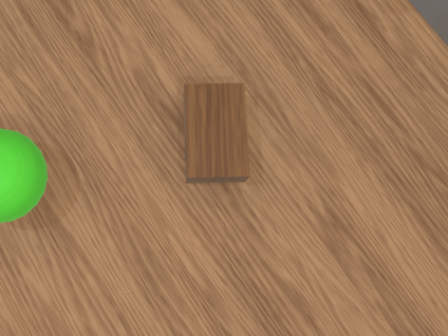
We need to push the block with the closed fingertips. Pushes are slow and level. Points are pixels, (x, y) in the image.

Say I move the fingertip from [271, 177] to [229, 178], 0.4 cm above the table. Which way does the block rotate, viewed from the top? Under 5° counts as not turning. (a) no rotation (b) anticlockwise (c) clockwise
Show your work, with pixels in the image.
In the image, it goes mostly left.
The center of mass is at [214, 133].
The push's line passes below the center of mass.
Pushing left, below the center of mass, turns it clockwise.
Answer: c
